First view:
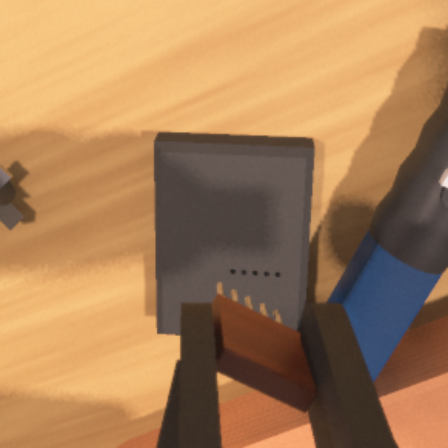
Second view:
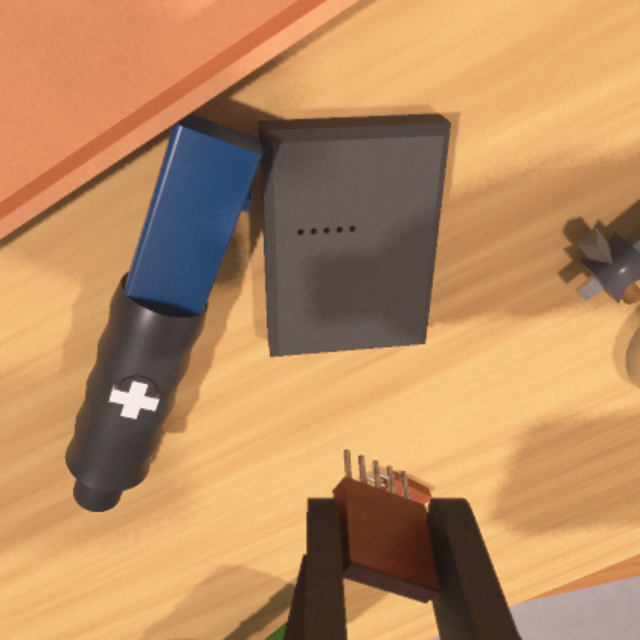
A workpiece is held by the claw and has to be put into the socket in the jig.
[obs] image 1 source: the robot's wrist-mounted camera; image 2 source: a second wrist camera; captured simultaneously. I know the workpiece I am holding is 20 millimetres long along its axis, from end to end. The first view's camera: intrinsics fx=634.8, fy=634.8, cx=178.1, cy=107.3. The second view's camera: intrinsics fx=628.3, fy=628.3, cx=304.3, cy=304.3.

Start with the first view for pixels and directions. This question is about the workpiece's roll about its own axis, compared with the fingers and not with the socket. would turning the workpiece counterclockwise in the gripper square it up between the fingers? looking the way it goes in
yes
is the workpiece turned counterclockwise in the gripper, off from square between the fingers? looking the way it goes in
no
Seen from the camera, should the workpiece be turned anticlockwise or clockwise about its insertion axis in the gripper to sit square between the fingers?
Anticlockwise
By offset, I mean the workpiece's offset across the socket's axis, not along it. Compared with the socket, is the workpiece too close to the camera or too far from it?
Too close
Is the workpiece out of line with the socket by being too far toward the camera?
Yes
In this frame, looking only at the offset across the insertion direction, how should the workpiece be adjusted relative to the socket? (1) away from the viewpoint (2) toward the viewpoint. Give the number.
1
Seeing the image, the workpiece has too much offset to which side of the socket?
The left
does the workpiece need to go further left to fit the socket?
no
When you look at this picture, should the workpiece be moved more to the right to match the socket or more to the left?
right
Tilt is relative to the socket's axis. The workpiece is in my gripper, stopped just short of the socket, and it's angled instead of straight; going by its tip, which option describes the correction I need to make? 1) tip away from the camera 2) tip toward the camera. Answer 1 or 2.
2
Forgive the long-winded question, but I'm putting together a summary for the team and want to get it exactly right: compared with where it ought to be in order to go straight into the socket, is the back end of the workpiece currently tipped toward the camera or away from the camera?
Toward
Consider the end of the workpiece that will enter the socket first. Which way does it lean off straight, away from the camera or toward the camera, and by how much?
Away from the camera, 4°
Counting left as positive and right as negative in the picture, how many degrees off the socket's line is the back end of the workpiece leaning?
-8°
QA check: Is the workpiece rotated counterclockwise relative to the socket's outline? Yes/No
No
